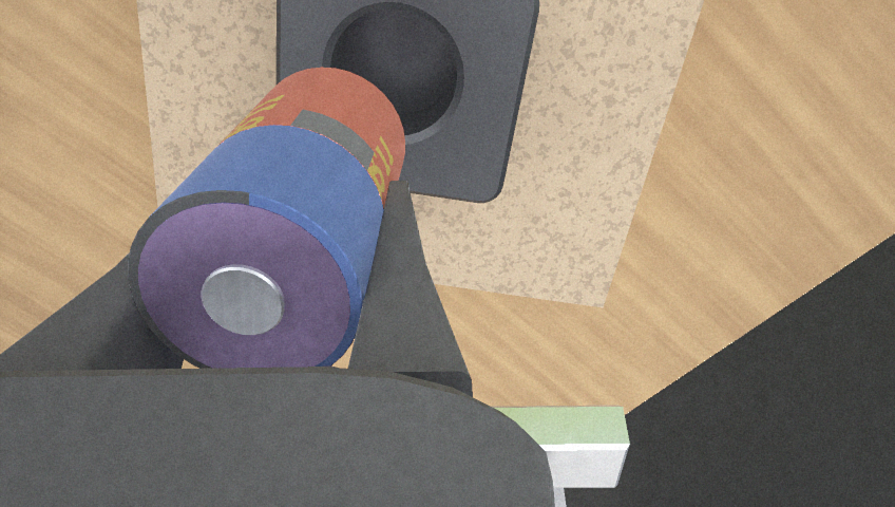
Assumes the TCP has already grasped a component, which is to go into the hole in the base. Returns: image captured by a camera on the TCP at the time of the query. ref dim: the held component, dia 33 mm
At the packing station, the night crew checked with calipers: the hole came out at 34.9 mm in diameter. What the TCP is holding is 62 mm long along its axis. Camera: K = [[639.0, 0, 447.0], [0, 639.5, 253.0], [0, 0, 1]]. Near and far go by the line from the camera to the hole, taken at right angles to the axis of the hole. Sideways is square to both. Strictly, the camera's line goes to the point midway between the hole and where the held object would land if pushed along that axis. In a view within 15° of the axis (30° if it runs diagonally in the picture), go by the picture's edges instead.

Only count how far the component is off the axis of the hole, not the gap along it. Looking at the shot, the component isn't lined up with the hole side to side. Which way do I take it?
Right
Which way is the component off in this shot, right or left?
It's off to the left.
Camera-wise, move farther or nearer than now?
Nearer
